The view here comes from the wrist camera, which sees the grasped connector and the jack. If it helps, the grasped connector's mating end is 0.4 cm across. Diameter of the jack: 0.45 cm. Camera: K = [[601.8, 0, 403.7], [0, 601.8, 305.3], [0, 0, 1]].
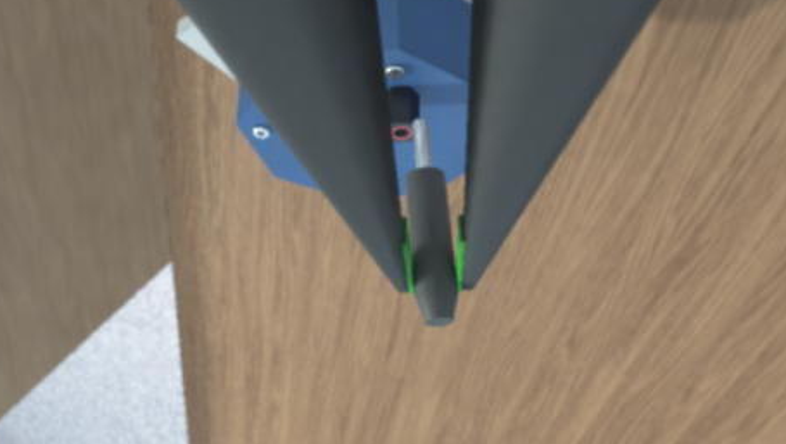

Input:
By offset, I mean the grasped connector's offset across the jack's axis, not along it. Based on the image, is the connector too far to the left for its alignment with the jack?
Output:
No

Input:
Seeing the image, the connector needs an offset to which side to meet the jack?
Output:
The left

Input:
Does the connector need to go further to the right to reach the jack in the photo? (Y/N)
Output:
N

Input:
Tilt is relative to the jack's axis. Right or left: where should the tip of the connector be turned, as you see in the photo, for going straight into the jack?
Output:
right

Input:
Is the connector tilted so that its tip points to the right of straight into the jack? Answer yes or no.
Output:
no

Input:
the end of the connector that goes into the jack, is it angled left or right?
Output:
left

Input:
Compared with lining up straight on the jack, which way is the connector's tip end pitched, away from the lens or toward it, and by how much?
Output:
Away from the lens, 2°

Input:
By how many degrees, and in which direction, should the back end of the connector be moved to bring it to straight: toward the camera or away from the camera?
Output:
2°, away from the camera

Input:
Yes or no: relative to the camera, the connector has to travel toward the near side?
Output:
No

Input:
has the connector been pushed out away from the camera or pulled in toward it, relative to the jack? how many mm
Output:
pulled in toward the camera, 6.9 mm
